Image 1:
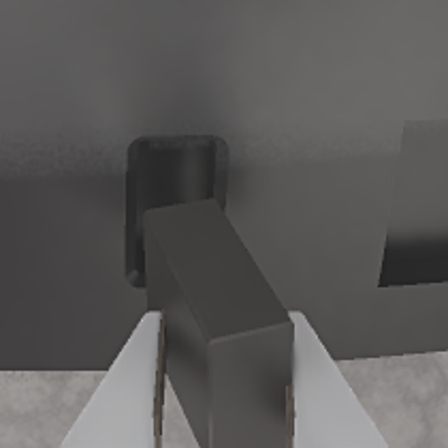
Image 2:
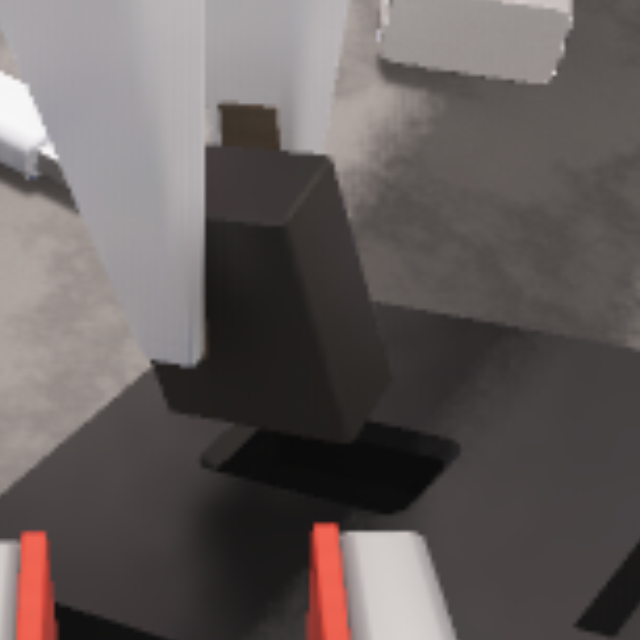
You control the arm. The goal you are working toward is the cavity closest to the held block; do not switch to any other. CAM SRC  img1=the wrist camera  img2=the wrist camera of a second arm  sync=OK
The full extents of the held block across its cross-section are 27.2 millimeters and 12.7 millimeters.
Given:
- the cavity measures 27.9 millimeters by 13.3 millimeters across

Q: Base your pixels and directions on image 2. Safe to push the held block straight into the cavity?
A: Not yet. Tilt the held block's back end 6.6 degrees to the right and 9.1 degrees further from the camera, pivoting on its leading end. Turn it 3.5 degrees clockwise, as seen from its back end. Shift the held block 4.8 mm to the right and 3.2 mm nearer to the camera. Then push it straight in.
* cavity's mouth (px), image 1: (175, 215)
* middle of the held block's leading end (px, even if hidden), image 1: (181, 268)
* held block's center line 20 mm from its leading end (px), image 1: (219, 341)
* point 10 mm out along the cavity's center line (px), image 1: (181, 248)
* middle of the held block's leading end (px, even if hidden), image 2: (279, 395)
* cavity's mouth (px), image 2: (327, 454)
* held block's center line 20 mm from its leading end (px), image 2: (238, 274)
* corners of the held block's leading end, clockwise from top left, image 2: (214, 351), (391, 379), (350, 444), (171, 411)
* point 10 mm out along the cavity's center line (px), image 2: (317, 388)
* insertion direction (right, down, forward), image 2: [0.18, 0.80, 0.58]
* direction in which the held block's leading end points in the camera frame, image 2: [0.28, 0.67, 0.68]
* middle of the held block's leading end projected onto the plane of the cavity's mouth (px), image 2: (288, 447)
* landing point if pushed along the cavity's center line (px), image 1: (176, 242)
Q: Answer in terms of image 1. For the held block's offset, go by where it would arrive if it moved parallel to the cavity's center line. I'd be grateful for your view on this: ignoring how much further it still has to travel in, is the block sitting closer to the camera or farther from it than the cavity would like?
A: farther
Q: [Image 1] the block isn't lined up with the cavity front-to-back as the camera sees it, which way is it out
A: back, away from the camera
